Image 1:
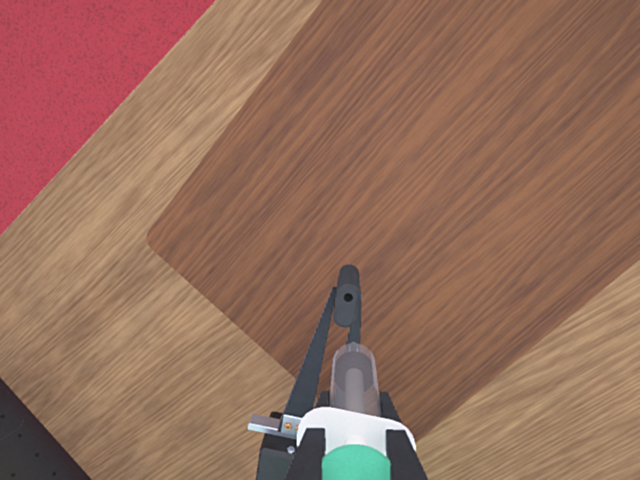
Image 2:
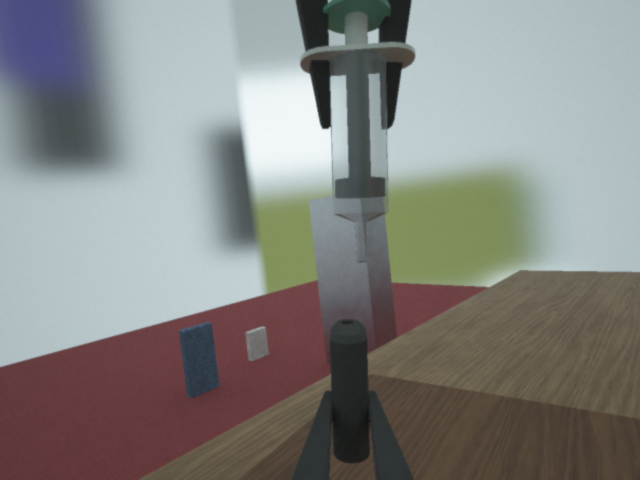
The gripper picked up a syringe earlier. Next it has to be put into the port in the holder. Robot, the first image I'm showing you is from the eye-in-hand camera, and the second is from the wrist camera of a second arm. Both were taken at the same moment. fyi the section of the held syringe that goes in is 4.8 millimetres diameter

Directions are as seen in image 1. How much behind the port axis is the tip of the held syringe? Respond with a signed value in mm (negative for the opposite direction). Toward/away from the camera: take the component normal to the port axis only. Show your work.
Image 1: tip at [353, 345], port at [348, 297]
Image 2: tip at [362, 261], port at [347, 322]
Let g be the gap along the axis, d the offset away from image 1's camera, and s the offset to the right in image 1
s ≈ 2.7 mm
In image 1 it looks 23.9 mm out along the axis: 0.34 g + 0.94 d - 0.02 s = 23.9
In image 2 it looks 20.8 mm out along the axis: 0.96 g - 0.26 d + 0.05 s = 20.8
Solving: g = 25.9 mm, d = 16.1 mm
Final answer: 16.1

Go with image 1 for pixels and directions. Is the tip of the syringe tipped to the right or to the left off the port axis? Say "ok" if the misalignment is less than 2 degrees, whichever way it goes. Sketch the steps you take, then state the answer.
Tip at [353, 345]
50 mm back along its center line: [354, 407]
If it were straight, that would be at [354, 407]
The difference has a component of 0.0 px to the right
At about 2.65 px/mm, that's 0.0 / 2.65 = 0.0 mm
Its back end leans asin(0.0 / 50) = 0° that way
Final answer: ok
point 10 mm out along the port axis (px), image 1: [348, 304]
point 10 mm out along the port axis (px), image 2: [346, 297]
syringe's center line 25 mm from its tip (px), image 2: [360, 190]
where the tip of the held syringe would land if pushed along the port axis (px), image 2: [363, 333]
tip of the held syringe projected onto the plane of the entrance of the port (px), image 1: [353, 324]

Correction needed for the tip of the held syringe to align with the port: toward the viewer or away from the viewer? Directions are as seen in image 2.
away

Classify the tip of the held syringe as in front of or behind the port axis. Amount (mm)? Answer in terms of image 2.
in front, 15.2 mm

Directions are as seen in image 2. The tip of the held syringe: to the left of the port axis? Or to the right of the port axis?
right

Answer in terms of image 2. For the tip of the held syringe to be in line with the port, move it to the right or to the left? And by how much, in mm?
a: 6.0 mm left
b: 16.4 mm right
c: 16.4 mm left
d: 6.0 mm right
a
